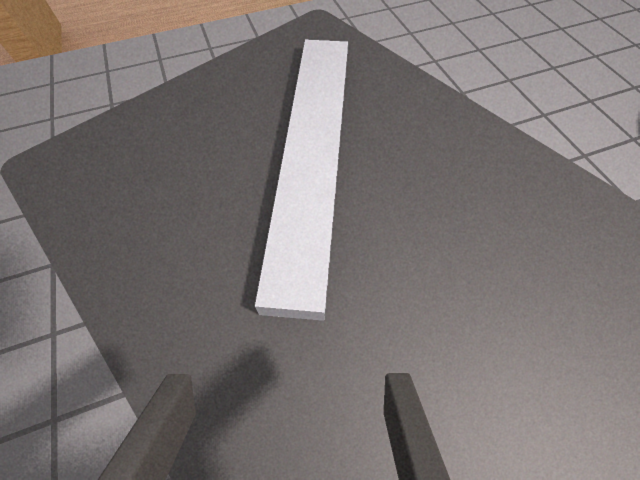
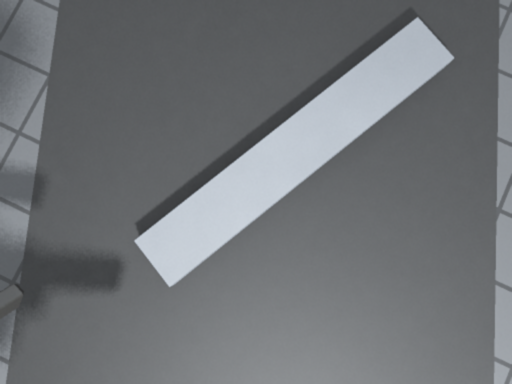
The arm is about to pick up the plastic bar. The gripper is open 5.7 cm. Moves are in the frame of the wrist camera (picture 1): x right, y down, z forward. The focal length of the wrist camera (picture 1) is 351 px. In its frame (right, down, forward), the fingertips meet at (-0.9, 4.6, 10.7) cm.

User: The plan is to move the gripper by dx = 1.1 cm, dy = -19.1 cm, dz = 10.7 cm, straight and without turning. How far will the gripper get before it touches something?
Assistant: All the way

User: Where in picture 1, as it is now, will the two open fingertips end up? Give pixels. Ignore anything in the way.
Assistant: (276, 1) and (370, 0)

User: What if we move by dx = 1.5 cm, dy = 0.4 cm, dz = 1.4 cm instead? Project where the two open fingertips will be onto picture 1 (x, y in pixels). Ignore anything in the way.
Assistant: (253, 384) and (419, 384)
